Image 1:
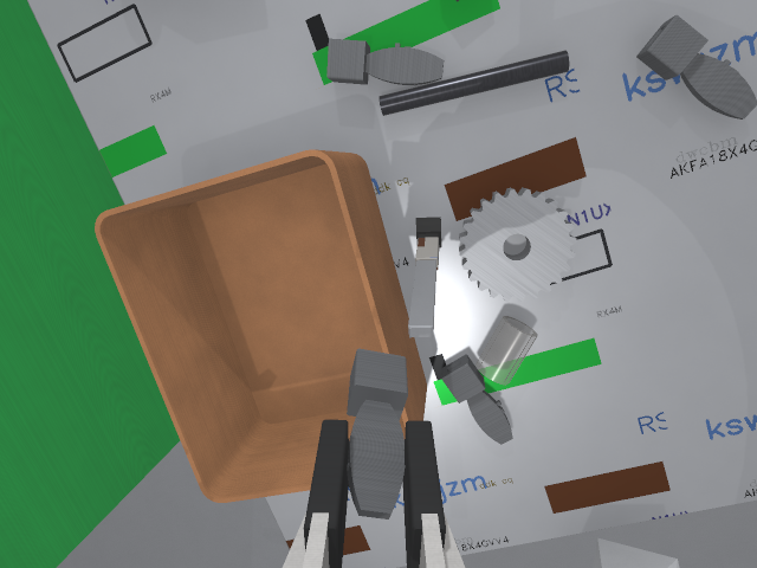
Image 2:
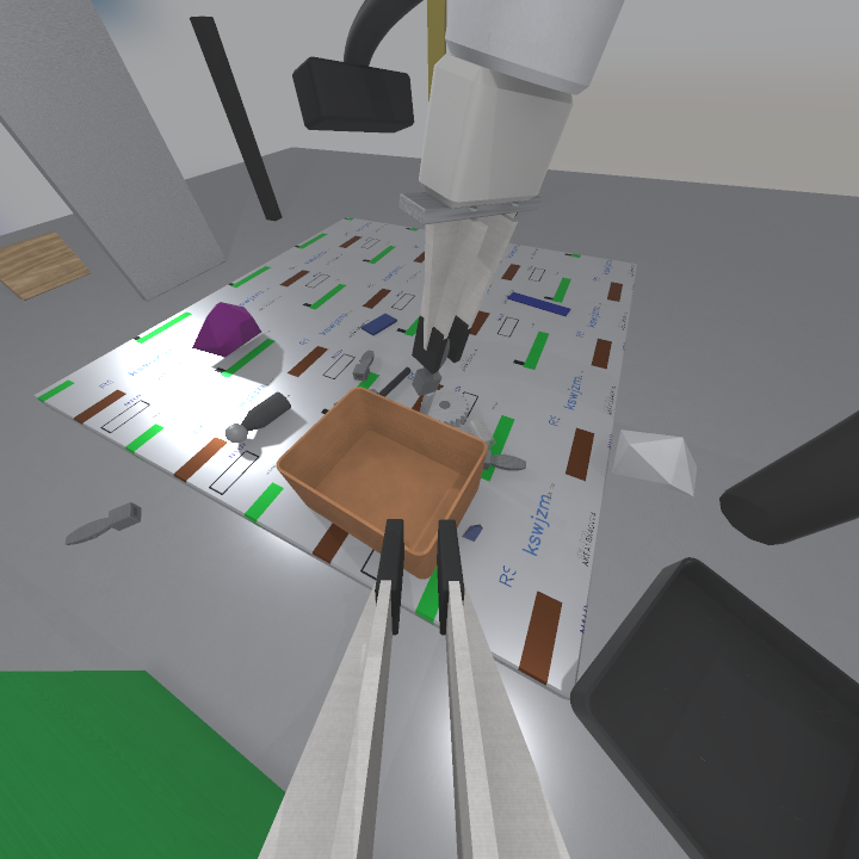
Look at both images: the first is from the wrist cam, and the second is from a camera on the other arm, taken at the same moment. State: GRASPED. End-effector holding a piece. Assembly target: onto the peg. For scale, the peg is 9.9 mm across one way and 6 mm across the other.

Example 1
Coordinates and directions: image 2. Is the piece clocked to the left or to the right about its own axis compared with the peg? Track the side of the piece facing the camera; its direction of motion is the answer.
left

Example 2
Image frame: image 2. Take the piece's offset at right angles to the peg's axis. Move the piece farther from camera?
Yes

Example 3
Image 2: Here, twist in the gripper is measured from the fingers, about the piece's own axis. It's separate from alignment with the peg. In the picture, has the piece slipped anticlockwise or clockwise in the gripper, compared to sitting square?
clockwise

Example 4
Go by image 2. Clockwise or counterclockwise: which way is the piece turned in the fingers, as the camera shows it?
clockwise

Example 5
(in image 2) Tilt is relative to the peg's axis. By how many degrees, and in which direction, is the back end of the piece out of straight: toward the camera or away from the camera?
5°, away from the camera

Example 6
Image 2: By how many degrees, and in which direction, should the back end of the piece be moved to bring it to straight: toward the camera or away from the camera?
5°, toward the camera

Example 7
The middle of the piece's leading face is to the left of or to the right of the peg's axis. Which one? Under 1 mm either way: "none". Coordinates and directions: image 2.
left

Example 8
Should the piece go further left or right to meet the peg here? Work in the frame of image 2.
right

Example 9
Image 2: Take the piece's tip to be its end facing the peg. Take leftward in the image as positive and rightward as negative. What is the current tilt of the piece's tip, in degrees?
4°

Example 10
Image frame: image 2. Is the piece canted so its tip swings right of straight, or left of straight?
Left

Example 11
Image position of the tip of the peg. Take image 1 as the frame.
(420, 332)

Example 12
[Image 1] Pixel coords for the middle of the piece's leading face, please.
(377, 366)

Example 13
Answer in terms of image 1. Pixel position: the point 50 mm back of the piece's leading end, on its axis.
(375, 487)

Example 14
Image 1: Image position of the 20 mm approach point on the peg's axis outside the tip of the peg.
(417, 364)

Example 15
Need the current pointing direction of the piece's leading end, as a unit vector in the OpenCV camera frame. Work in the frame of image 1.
[-0.01, -0.52, 0.86]

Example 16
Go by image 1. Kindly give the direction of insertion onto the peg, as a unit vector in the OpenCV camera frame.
[0.11, -0.50, 0.86]

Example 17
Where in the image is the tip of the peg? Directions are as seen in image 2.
(430, 391)

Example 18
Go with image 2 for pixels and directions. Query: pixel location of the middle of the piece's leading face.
(423, 387)

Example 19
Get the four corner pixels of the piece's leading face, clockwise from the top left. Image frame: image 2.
(411, 383), (428, 379), (436, 391), (418, 396)

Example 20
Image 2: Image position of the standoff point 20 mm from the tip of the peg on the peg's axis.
(434, 379)

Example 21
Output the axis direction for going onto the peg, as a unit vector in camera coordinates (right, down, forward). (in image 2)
[-0.18, 0.45, 0.87]

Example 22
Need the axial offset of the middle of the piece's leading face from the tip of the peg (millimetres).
20.7 mm

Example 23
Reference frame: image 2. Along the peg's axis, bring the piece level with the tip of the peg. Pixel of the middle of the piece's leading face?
(420, 400)

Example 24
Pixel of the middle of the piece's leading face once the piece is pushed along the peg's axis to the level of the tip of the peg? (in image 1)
(384, 333)
